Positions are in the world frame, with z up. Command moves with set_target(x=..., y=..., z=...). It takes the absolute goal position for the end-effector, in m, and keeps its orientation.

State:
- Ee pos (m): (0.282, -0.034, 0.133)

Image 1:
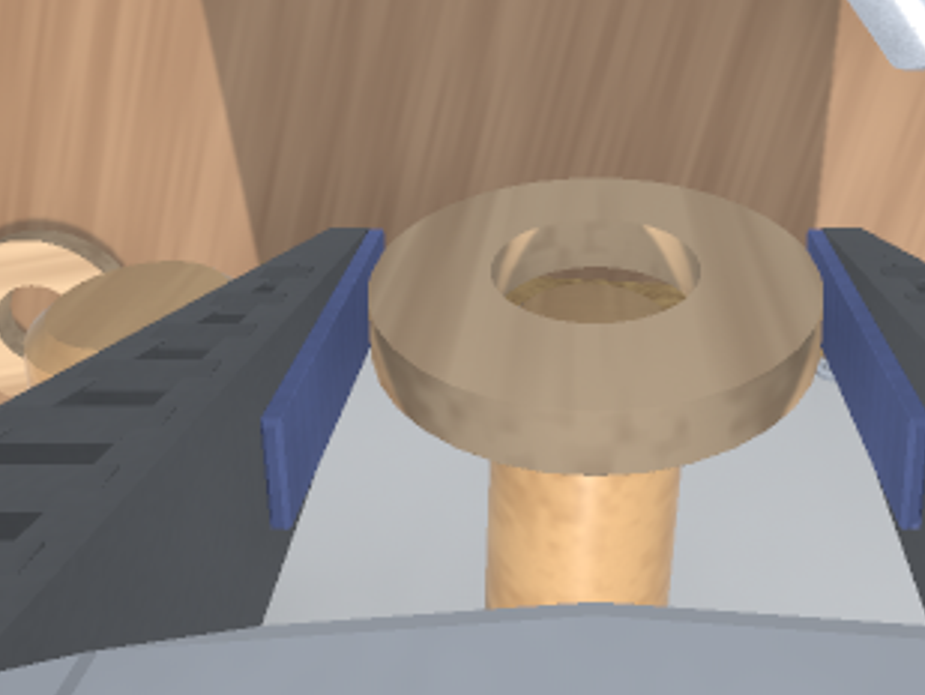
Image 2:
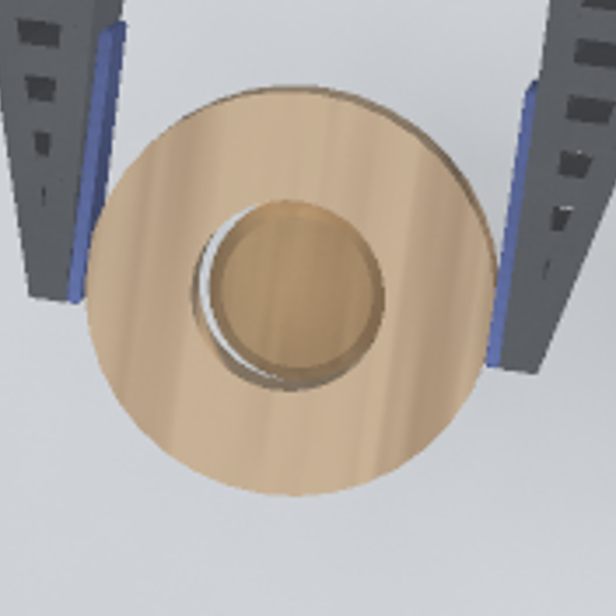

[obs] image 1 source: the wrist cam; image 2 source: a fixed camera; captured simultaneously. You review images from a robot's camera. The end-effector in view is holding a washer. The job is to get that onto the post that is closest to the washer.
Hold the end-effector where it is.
set_target(x=0.282, y=-0.034, z=0.133)
